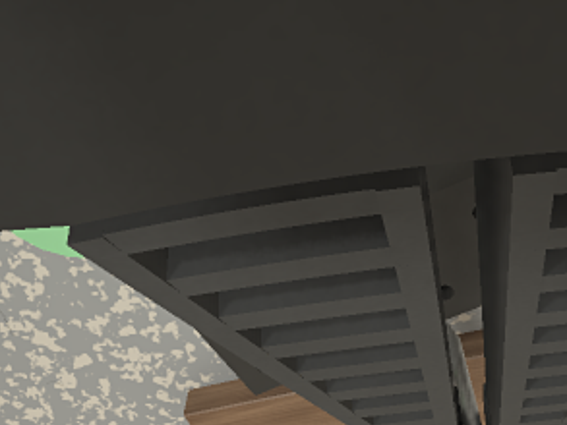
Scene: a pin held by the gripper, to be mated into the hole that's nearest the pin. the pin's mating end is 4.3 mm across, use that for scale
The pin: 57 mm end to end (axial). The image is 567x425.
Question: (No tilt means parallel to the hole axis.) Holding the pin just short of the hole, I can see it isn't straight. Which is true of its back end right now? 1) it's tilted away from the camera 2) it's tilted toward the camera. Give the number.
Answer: 1
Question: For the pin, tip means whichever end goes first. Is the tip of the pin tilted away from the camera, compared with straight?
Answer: No
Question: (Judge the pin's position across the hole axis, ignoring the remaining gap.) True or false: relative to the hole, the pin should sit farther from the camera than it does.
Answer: False
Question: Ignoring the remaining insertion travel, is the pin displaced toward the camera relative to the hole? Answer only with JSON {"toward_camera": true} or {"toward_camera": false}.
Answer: {"toward_camera": false}
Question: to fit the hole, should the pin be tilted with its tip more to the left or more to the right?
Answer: right
